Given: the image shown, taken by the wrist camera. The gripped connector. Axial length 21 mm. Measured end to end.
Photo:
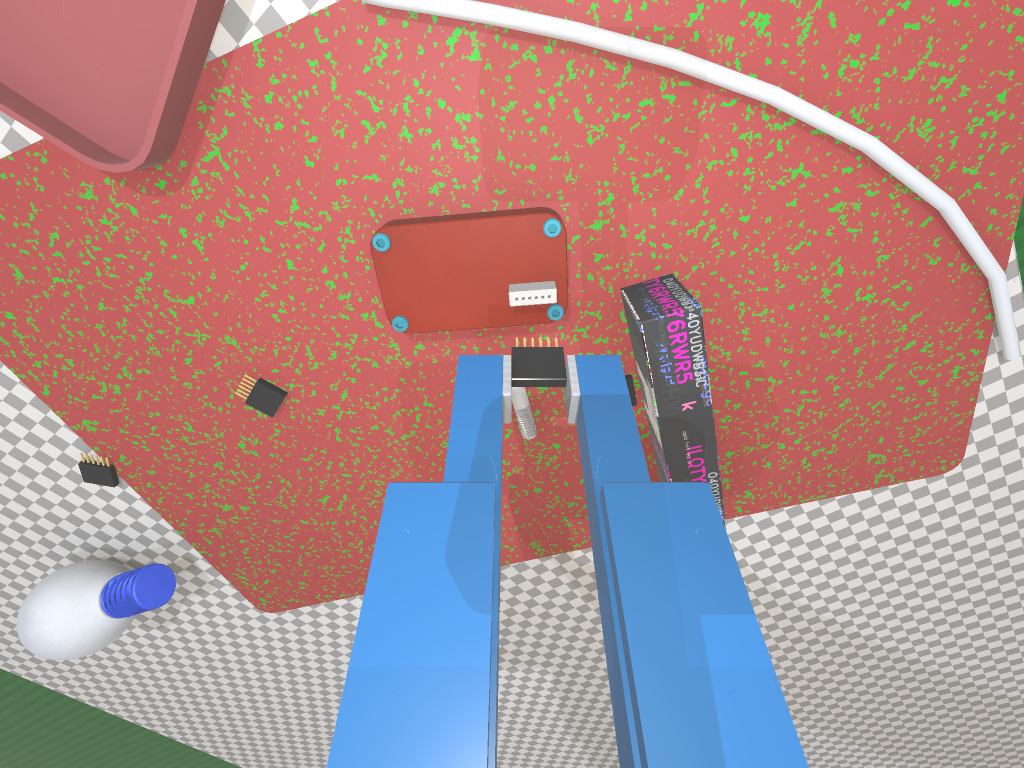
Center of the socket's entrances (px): (533, 298)
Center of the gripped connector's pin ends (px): (536, 338)
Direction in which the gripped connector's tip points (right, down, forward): [0.00, -0.71, 0.70]
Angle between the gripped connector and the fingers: 0°
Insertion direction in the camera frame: [0.01, -0.52, 0.85]
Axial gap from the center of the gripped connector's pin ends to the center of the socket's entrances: 34.5 mm
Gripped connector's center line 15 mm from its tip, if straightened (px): (538, 360)
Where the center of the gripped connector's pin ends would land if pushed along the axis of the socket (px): (533, 299)

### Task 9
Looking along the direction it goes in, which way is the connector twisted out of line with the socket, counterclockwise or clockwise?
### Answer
It's twisted 5° clockwise out of line.

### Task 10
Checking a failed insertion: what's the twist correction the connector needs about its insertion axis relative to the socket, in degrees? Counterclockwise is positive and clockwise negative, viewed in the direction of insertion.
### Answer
5°

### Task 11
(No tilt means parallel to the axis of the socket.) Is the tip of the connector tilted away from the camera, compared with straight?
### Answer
No

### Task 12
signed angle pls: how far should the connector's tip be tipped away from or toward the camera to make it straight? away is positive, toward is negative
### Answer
+14°
